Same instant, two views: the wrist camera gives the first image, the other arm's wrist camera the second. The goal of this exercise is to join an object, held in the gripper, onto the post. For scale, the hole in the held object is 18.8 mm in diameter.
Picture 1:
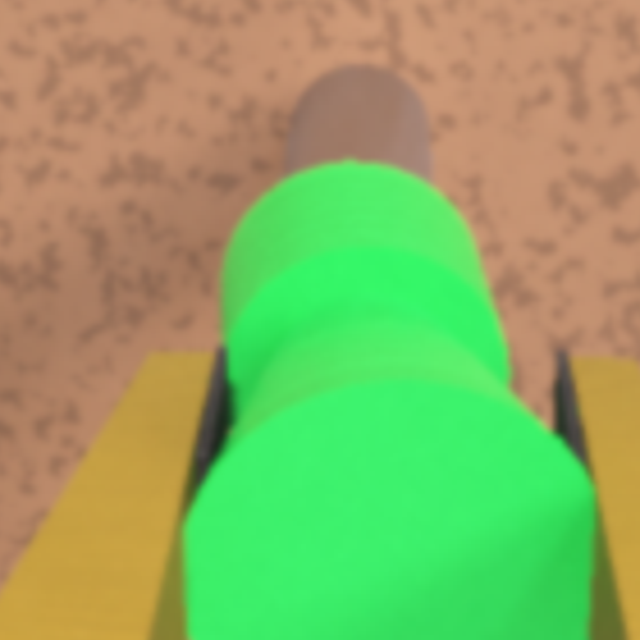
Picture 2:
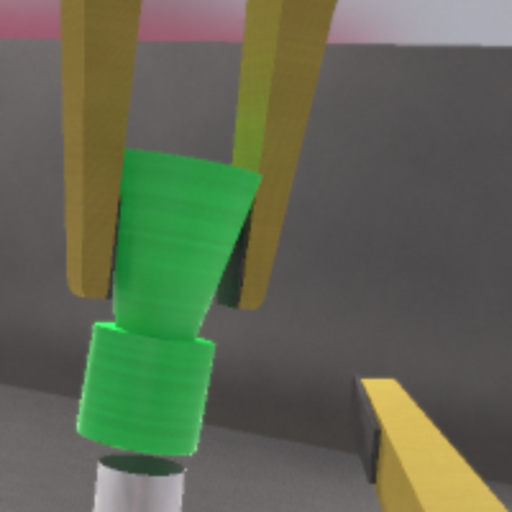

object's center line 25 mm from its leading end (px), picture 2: [157, 320]
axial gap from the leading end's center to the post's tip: 3.8 mm
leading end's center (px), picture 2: [136, 440]
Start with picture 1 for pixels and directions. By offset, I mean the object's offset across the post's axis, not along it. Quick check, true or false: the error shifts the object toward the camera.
True
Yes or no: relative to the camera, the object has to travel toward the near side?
No
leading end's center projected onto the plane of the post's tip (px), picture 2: [134, 458]
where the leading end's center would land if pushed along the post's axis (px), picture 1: [352, 271]
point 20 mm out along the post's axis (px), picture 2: [152, 366]
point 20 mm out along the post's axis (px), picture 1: [343, 405]
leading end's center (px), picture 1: [351, 285]
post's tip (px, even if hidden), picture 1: [348, 319]
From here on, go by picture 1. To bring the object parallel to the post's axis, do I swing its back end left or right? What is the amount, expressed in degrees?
left, 4.5°
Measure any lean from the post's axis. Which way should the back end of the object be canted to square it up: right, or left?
It should be canted left.
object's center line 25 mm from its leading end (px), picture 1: [367, 393]
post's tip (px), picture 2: [141, 464]
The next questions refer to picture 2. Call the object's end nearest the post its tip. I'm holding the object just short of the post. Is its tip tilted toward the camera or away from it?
Toward the camera.
